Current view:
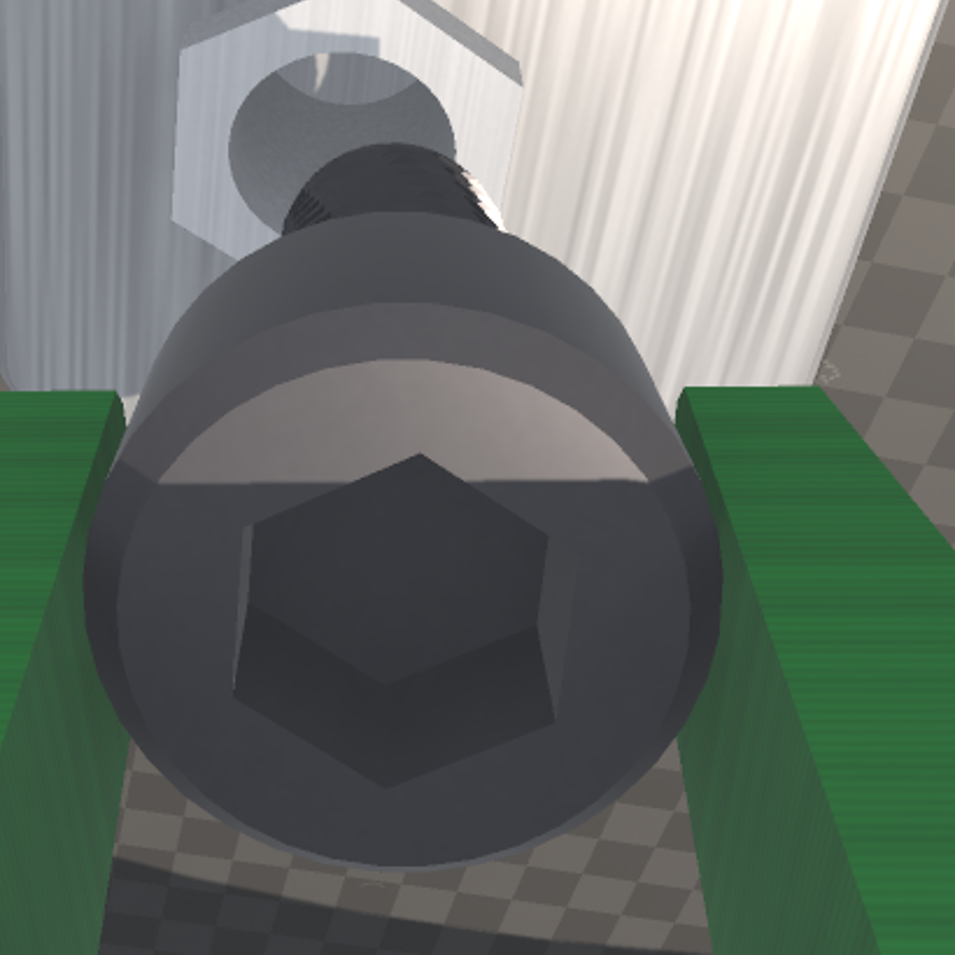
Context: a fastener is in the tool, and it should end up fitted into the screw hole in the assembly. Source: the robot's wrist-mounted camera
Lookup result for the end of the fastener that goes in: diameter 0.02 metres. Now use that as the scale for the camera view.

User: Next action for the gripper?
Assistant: Swing the fastener's tail end 16° away from the viewer, pivoting on its tip. Shift the fastener 4.7 mm to the left and 2.7 mm toward the viewer. Then guide it straight in.
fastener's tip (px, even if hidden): (391, 247)
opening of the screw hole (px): (342, 156)
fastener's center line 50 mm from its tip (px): (399, 506)
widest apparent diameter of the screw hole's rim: 227 px
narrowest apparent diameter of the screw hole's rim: 198 px
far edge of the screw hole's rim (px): (340, 251)
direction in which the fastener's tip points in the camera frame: [0.02, -0.29, 0.96]
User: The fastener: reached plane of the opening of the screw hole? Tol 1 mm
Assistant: no
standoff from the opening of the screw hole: 11.4 mm
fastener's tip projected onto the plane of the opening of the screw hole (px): (391, 182)
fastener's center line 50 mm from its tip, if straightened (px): (393, 702)
